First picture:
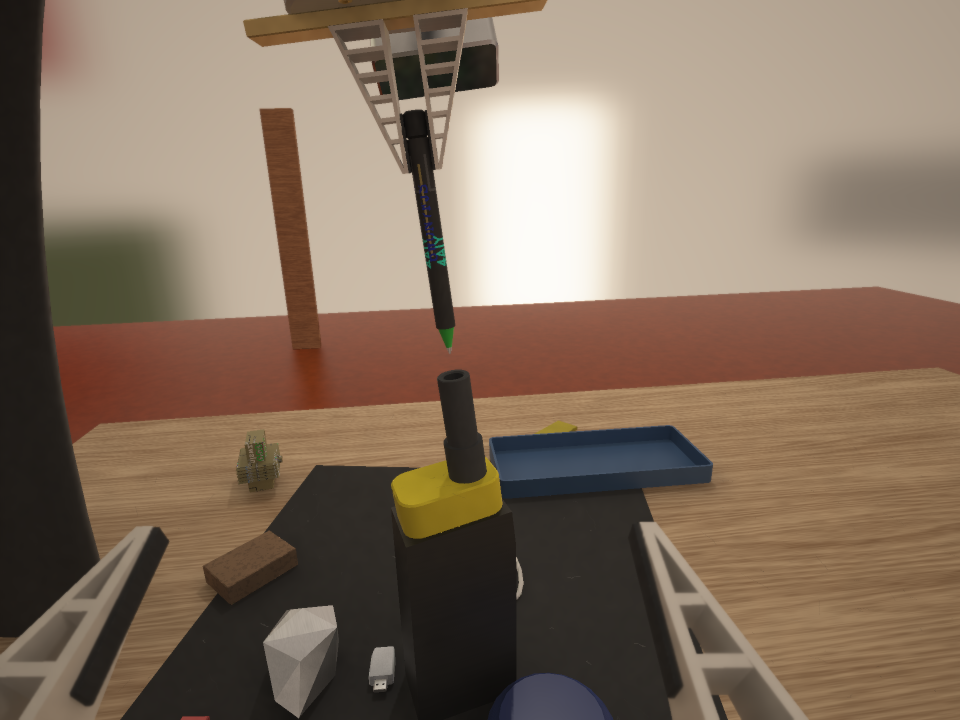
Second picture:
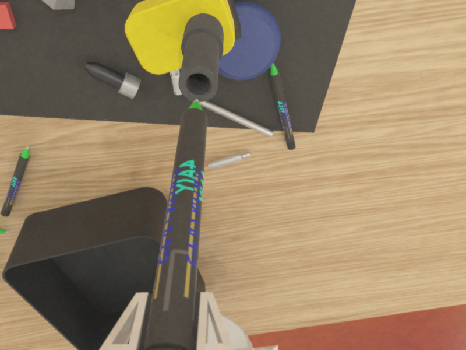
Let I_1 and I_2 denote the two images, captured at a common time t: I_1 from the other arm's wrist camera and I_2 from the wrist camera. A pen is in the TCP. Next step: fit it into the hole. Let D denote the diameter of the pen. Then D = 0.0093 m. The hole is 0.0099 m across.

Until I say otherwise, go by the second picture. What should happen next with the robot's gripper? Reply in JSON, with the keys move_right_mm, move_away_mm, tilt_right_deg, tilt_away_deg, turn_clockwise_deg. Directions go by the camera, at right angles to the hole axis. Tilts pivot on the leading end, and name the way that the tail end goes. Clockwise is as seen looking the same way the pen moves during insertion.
{"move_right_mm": -0.1, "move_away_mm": -0.1, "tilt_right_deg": 0, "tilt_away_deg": 0, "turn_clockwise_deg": 0}
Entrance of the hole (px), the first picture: [453, 375]
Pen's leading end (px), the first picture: [449, 353]
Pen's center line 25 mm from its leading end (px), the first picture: [442, 303]
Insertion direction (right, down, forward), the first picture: [0.12, 0.93, 0.34]
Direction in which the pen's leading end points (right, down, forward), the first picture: [0.12, 0.93, 0.33]
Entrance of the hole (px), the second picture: [198, 85]
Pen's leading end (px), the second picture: [196, 99]
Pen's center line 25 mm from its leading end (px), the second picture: [192, 137]
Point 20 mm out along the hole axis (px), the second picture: [195, 111]
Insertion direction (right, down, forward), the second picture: [-0.01, -0.66, 0.75]
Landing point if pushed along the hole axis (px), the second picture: [198, 85]
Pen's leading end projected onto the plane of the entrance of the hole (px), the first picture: [453, 375]
